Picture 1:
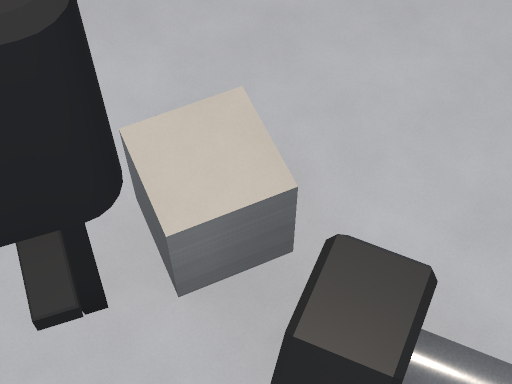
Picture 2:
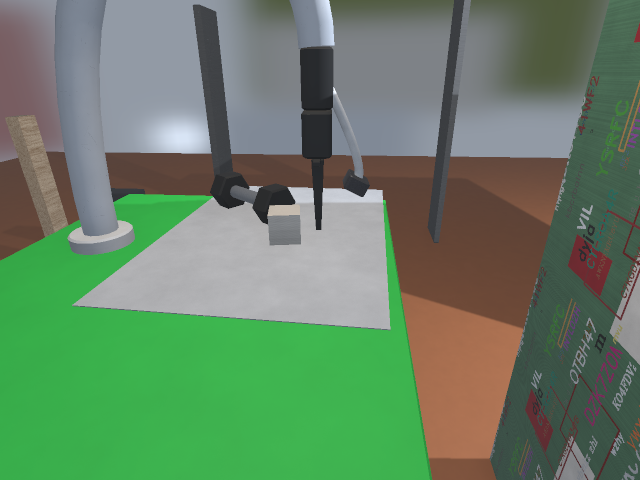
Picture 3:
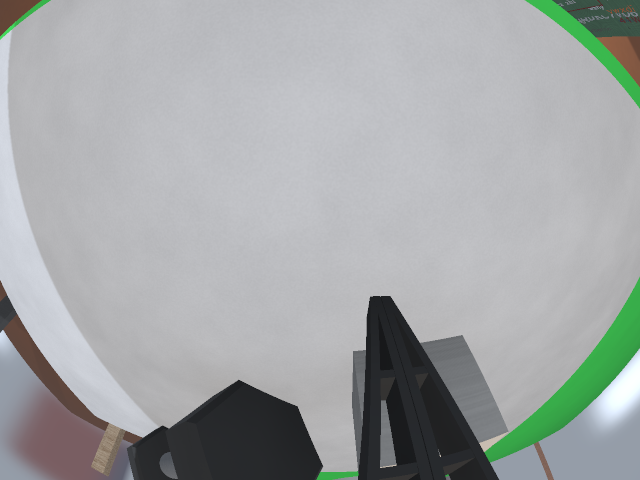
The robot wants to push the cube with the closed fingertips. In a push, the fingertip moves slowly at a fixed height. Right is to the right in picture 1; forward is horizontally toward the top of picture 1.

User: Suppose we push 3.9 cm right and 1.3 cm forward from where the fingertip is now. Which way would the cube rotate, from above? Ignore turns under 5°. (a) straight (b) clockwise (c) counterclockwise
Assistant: c
